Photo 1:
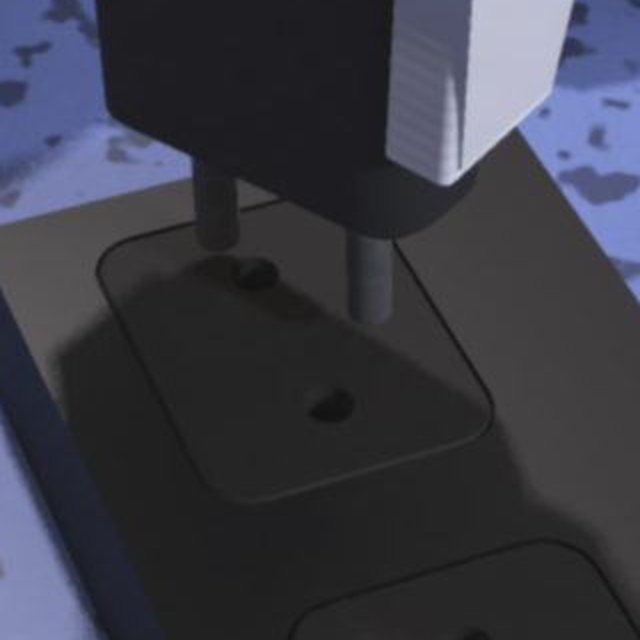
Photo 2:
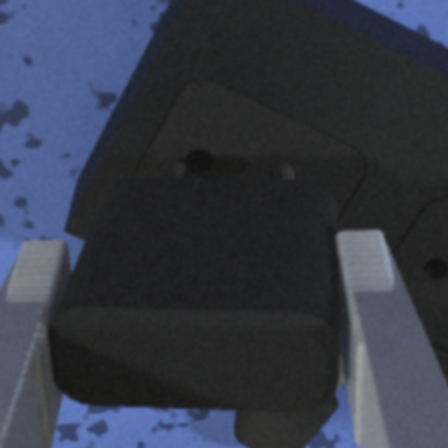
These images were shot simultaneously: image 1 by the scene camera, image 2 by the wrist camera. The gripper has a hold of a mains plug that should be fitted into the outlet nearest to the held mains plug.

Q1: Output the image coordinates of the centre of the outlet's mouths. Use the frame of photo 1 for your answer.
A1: [291, 337]

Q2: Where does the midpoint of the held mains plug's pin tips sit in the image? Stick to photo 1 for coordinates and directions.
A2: [293, 277]

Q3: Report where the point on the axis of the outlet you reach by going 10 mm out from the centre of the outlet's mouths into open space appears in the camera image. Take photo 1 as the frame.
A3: [294, 264]

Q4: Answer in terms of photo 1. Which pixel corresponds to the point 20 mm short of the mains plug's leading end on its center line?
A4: [285, 113]

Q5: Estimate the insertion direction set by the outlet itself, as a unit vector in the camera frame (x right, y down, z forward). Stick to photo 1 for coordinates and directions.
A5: [-0.02, 0.66, 0.75]

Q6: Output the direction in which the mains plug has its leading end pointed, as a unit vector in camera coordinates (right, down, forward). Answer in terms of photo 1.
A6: [0.05, 0.71, 0.70]

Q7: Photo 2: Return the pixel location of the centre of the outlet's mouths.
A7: [245, 182]

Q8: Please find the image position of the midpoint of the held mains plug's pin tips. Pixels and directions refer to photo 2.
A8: [228, 171]

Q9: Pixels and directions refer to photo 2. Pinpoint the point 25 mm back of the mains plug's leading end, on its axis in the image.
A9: [214, 245]

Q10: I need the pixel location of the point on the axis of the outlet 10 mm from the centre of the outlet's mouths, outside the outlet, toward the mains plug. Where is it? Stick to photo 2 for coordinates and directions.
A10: [247, 210]

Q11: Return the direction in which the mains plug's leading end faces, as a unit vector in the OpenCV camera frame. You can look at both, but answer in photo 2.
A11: [0.08, -0.38, 0.92]

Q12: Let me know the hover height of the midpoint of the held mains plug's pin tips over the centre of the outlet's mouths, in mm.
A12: 3

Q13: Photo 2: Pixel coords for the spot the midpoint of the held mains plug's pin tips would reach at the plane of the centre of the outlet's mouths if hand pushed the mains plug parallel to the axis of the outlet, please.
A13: [228, 163]

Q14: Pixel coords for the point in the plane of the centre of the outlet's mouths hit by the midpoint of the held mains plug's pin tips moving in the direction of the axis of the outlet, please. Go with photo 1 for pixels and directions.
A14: [291, 301]

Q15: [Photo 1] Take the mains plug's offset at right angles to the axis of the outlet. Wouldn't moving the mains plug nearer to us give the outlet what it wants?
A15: Yes

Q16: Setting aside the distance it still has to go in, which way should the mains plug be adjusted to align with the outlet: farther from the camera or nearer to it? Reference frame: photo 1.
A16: Nearer

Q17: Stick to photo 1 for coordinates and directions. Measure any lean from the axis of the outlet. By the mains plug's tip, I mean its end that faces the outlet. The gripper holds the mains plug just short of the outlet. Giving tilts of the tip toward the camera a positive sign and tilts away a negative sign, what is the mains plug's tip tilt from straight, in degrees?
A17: +4.0°

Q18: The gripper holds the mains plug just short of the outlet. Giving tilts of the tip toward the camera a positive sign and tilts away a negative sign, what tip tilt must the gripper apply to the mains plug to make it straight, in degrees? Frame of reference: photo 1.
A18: -4.0°

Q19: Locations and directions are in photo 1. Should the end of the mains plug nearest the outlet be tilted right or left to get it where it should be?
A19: left

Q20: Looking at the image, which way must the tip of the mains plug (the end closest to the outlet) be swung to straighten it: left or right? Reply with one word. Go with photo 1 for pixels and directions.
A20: left

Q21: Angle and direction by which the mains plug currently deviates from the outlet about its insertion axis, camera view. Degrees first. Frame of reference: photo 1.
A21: 29.5° counterclockwise

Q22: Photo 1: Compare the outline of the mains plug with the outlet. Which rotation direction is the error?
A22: Counterclockwise

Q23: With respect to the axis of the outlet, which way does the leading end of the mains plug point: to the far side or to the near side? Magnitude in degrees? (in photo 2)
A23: 0.8° to the far side

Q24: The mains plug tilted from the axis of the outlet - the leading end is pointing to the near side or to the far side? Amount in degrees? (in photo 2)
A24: 0.8° to the far side
